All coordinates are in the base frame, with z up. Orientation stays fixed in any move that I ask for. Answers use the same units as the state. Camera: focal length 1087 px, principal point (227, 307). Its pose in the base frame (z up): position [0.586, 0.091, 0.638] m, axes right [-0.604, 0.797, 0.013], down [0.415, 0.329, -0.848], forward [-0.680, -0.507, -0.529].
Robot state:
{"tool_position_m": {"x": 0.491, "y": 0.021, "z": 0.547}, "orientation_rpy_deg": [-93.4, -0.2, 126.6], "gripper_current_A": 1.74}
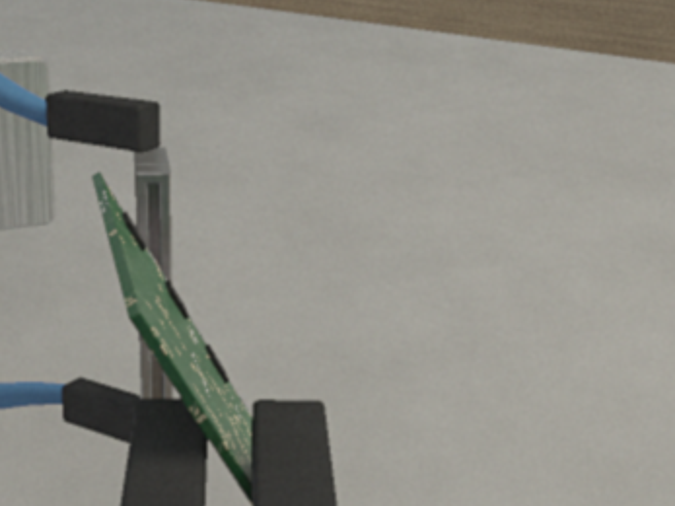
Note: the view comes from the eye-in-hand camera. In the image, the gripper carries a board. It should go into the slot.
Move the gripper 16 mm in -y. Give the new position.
{"x": 0.491, "y": 0.005, "z": 0.547}
